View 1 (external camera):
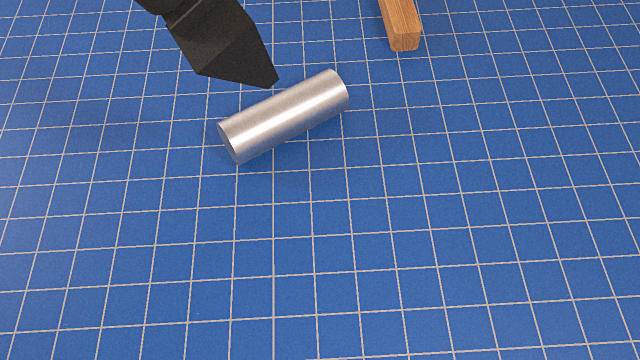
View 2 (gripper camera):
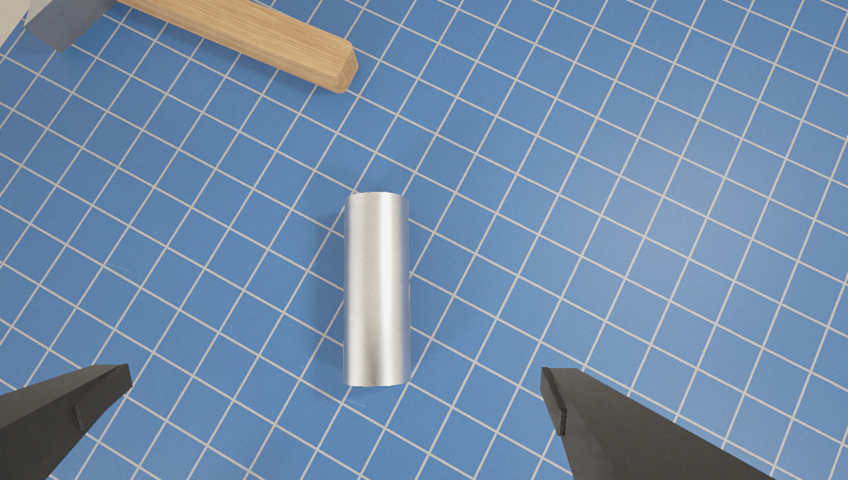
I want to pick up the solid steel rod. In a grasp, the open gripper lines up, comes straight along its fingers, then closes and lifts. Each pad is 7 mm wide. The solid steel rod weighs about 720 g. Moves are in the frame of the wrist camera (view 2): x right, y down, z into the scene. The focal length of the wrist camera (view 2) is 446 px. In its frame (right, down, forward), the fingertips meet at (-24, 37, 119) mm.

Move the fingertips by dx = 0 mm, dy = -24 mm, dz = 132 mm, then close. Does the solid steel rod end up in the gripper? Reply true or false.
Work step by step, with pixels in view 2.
Open fingertips: (284, 261) and (479, 262)
Their height above the table: 8 mm
Way in: clear.
The fingers overlap it by 32 mm from their tips.
Width at the pads: 34 mm
Once gripped, the pads press on it head-on.
Weight: about 720 g
Center of mass: (377, 287)
The pads can hold that.
Answer: true

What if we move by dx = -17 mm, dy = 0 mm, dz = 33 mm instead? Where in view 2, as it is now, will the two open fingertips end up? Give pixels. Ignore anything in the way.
(145, 345) and (465, 347)

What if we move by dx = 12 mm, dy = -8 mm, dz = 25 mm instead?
(219, 326) and (558, 328)

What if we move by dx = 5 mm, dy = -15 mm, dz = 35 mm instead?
(213, 301) and (529, 302)

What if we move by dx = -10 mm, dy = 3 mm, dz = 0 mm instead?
(94, 384) and (502, 388)

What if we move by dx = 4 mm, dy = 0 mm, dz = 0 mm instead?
(146, 374) and (555, 378)
